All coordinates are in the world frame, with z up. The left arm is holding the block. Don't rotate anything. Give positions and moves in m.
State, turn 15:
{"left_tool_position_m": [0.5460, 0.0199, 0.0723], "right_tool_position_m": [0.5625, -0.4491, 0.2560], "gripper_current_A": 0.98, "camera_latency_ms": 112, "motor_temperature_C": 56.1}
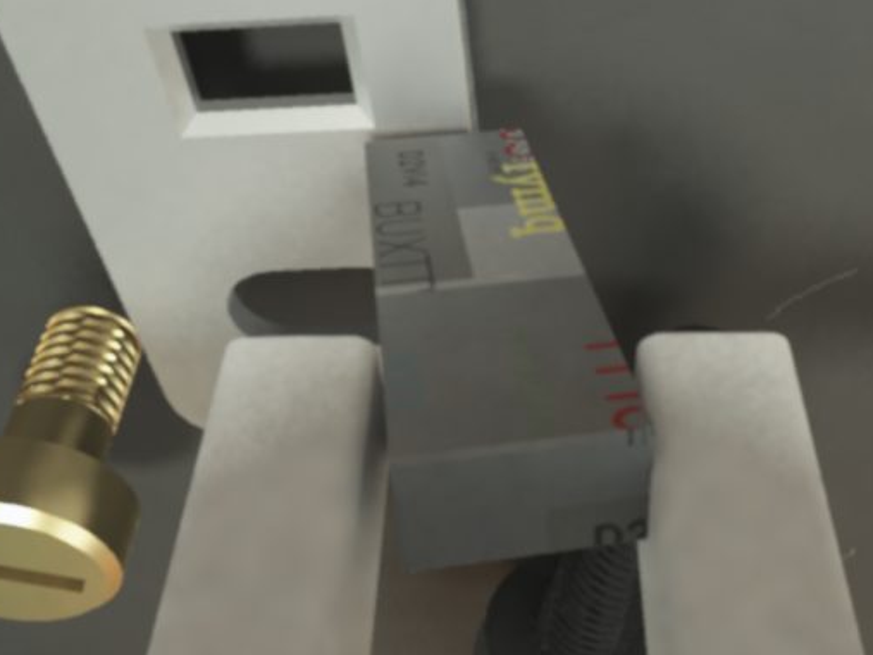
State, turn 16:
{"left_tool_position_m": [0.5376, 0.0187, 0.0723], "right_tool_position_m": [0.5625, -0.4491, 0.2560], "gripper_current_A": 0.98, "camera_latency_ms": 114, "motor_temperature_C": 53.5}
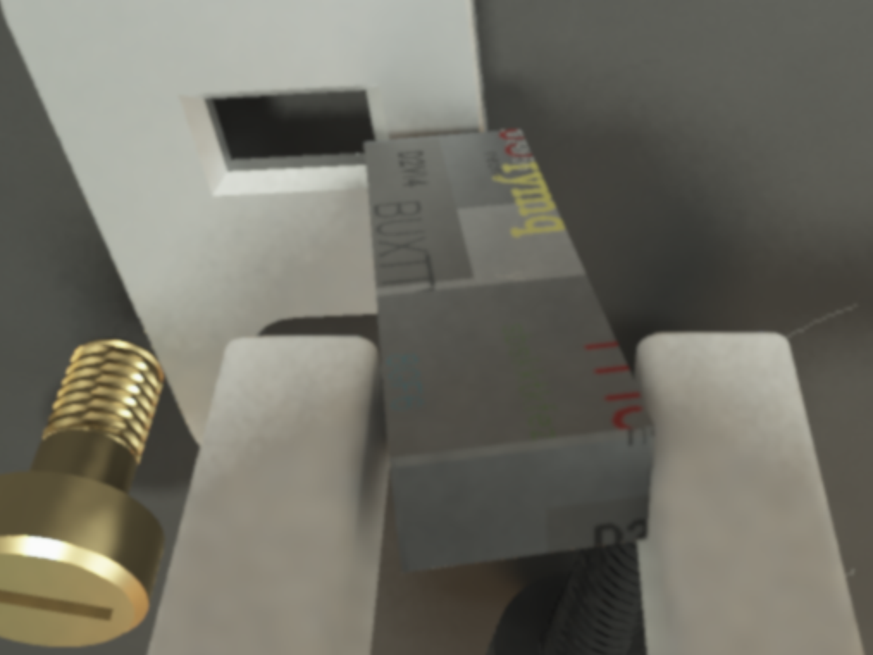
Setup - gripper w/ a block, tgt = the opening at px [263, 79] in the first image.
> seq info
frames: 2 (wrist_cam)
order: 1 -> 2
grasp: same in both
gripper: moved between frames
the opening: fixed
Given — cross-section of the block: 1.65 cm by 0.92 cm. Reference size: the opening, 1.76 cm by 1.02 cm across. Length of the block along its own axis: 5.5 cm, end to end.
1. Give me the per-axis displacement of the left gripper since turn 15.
[-0.0084, -0.0012, 0.0000]
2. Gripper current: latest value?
0.98 A
